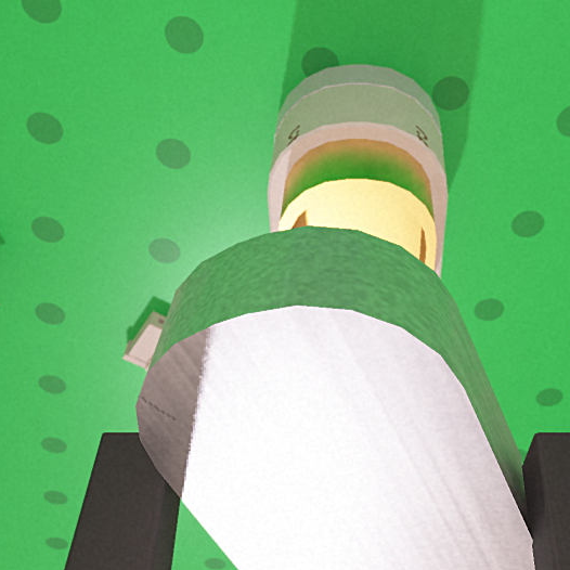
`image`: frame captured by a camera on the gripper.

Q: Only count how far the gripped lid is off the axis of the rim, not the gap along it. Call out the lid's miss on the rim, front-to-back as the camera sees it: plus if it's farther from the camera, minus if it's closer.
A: -31.3 mm
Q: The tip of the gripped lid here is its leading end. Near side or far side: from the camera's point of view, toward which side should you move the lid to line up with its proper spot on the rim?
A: Far side
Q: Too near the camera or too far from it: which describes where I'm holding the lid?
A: Too near the camera.
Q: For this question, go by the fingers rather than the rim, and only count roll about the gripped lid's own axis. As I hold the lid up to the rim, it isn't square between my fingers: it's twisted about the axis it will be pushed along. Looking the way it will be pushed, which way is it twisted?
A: Counterclockwise
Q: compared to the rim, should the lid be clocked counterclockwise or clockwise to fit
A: clockwise
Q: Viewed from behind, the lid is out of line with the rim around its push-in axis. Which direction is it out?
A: Counterclockwise
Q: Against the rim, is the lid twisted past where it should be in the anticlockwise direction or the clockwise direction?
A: anticlockwise
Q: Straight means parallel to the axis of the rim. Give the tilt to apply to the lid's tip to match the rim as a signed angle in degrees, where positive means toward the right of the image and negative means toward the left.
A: -1.8°
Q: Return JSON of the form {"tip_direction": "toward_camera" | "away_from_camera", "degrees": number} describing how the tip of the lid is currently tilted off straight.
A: {"tip_direction": "away_from_camera", "degrees": 3.8}
